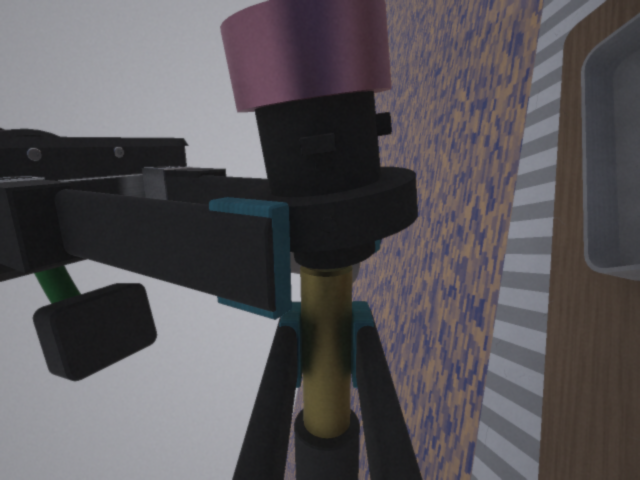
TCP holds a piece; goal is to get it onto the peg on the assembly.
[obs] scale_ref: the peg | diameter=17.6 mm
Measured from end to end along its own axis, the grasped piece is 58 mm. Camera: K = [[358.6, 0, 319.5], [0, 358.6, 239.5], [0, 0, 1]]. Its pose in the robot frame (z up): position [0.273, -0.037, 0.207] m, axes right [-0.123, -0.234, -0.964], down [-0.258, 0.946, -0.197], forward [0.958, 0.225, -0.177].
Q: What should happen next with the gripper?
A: Swing the piece's tail end 8 degrees right and 4 degrees to the far side, pivoting on its leading end. Move the piece 2.6 mm left and 15.8 mm to the far side. Then guide it straight on.

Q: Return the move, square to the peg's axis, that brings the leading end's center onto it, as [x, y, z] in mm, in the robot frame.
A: [16.0, 0.1, 0.2]

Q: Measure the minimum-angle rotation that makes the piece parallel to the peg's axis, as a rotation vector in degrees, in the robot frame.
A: [8, 1, 3]

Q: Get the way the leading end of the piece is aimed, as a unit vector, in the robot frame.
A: [0.05, 0.93, -0.38]

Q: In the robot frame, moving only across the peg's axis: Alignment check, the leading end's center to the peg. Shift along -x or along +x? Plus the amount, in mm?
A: 16.0 mm +x

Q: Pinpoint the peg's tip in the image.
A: (326, 264)

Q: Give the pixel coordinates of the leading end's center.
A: (334, 252)

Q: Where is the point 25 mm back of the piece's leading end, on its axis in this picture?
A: (322, 164)

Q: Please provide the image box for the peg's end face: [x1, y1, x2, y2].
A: [303, 257, 349, 271]

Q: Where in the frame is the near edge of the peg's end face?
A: (326, 271)

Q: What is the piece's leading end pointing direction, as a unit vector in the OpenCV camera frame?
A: [0.14, 0.94, 0.32]

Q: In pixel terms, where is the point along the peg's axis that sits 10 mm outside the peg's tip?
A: (326, 234)

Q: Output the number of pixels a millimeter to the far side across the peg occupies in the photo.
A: 1.0

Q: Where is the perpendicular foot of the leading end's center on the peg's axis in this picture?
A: (326, 238)

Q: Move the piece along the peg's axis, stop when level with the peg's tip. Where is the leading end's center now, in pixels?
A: (334, 281)
